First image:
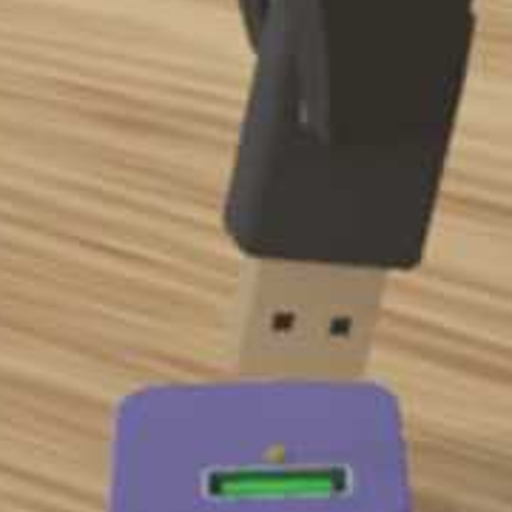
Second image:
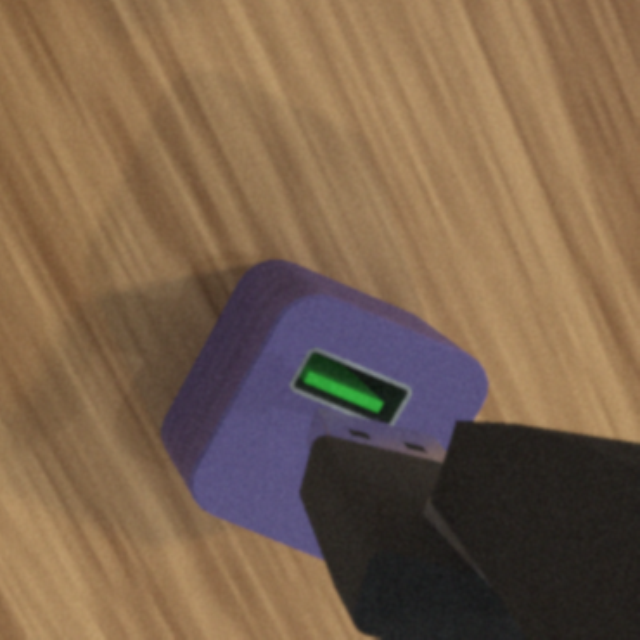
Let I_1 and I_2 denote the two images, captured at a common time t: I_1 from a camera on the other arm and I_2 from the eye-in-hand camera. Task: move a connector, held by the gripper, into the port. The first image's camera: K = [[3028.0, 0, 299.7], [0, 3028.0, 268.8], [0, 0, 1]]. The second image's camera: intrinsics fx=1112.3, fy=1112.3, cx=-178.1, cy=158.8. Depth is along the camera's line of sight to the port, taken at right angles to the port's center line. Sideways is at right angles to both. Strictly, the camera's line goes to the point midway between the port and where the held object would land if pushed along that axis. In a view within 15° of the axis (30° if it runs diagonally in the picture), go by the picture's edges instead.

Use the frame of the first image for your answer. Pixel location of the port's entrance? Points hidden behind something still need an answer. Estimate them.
(277, 482)
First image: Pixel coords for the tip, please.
(291, 370)
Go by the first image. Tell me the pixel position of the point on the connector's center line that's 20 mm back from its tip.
(339, 163)
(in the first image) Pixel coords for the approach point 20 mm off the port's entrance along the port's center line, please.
(271, 277)
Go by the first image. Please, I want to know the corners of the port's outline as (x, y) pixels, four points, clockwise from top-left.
(207, 471), (346, 467), (348, 493), (207, 497)
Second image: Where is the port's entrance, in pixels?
(350, 388)
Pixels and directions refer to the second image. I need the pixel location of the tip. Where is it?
(368, 439)
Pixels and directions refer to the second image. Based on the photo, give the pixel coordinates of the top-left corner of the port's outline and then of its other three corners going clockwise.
(312, 350), (409, 390), (387, 426), (292, 386)
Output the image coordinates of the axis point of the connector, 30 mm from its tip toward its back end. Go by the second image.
(452, 583)
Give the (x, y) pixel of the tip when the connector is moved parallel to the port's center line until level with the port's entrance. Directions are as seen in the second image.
(330, 398)
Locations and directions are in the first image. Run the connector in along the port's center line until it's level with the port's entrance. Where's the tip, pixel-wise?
(294, 470)
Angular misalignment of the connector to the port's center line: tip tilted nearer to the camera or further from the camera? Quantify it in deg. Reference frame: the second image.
further, 12.0 deg
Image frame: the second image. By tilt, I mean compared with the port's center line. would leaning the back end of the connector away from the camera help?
yes
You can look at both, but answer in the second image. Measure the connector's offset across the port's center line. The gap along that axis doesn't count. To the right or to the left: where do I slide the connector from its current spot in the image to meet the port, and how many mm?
To the right, 2 mm
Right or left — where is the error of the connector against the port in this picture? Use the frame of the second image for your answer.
Left
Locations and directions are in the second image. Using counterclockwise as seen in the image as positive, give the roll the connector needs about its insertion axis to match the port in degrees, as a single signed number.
-14.1
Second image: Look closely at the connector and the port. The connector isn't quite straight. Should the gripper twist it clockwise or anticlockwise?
clockwise
